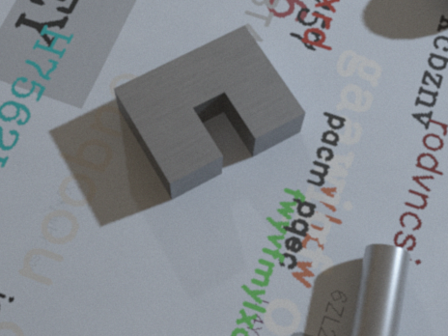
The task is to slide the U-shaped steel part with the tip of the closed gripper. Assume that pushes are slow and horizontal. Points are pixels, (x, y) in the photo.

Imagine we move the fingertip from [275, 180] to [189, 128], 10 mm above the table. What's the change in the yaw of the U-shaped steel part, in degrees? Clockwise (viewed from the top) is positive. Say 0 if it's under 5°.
19
